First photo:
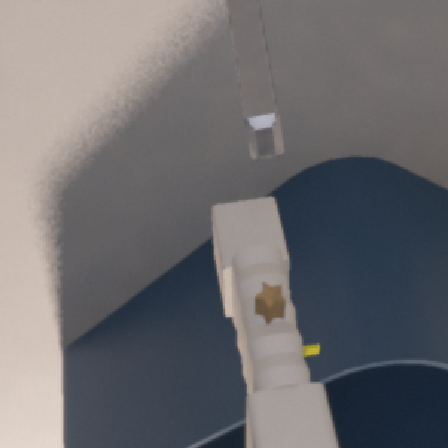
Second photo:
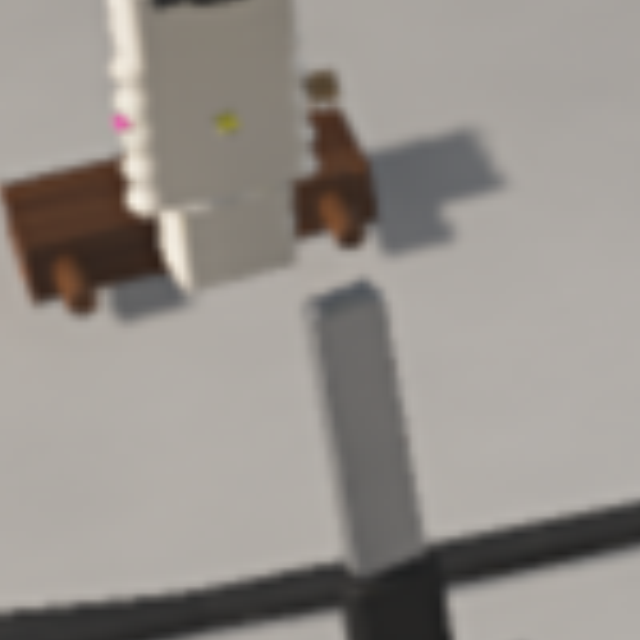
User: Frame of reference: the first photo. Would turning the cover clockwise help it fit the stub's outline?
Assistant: No.

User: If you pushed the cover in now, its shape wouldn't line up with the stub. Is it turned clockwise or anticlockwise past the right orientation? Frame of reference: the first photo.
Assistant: It's turned clockwise past it.

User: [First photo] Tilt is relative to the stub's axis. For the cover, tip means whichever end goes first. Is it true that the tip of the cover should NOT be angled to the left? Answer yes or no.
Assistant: yes

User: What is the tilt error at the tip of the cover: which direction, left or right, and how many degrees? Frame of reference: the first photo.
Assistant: Left, 3.2°

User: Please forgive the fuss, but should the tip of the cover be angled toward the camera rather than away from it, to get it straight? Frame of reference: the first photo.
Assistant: Yes

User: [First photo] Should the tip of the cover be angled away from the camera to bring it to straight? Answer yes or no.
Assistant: no

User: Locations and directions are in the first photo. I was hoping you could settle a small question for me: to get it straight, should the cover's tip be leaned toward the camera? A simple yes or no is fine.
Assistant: Yes

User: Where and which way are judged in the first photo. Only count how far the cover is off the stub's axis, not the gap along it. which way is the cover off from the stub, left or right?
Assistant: left

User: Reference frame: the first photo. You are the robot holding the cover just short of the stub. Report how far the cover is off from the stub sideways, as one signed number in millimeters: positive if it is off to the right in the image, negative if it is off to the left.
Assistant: -5.3 mm

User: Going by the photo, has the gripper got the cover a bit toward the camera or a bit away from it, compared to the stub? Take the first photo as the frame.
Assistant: A bit away from the camera, 11.6 mm.

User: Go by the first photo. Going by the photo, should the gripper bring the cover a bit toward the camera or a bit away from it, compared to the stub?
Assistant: A bit toward the camera, 11.6 mm.

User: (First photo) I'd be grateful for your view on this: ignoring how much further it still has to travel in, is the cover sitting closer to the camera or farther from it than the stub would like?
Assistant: farther
